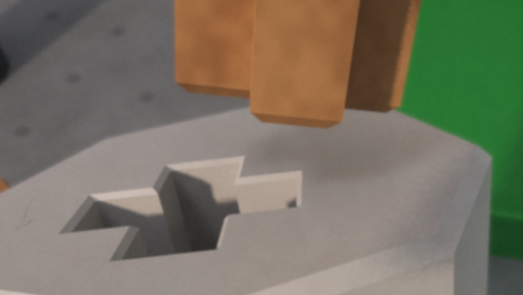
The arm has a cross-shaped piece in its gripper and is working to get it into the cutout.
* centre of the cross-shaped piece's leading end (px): (288, 94)
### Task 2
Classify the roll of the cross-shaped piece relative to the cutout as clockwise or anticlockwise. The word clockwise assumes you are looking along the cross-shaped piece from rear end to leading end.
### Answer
anticlockwise
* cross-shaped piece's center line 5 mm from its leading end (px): (292, 46)
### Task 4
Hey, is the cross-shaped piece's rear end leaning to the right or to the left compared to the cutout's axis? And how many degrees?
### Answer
14 deg right
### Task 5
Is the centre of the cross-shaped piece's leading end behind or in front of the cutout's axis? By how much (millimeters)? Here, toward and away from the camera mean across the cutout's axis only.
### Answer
5 mm behind
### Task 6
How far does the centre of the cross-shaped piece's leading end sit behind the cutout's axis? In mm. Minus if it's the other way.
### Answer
5
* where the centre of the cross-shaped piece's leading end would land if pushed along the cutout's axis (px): (298, 164)
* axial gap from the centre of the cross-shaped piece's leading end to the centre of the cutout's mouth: 8 mm
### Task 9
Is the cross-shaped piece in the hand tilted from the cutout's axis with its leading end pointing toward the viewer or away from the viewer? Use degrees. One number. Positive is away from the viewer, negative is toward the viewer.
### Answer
3
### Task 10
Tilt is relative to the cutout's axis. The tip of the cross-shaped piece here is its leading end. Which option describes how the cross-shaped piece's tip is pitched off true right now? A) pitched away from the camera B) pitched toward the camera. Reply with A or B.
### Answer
A
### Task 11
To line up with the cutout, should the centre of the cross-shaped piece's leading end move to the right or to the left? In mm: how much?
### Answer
13 mm left
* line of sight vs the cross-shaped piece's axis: 75 deg
